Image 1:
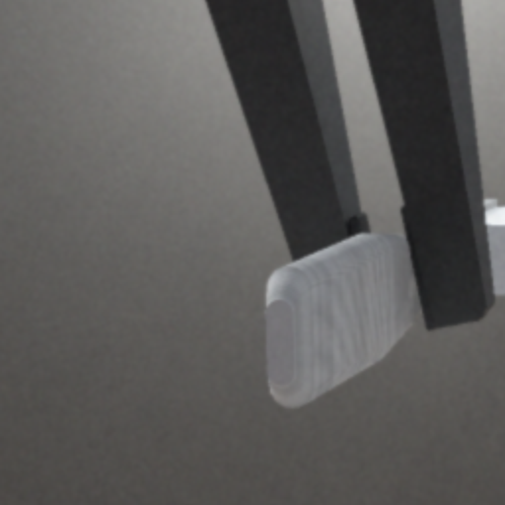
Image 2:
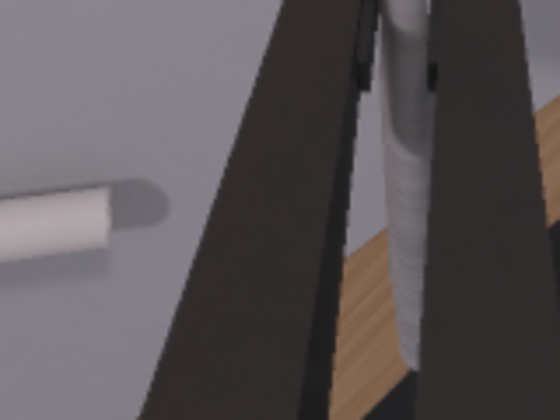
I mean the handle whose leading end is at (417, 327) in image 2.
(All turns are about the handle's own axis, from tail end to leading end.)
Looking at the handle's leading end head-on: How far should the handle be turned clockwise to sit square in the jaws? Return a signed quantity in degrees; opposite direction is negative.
-11
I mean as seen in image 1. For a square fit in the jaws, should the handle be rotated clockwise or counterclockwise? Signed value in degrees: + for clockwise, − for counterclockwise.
-11
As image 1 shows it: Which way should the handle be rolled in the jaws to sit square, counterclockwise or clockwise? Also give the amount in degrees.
counterclockwise, 11°
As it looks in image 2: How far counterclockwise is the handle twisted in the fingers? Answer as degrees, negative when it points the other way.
11
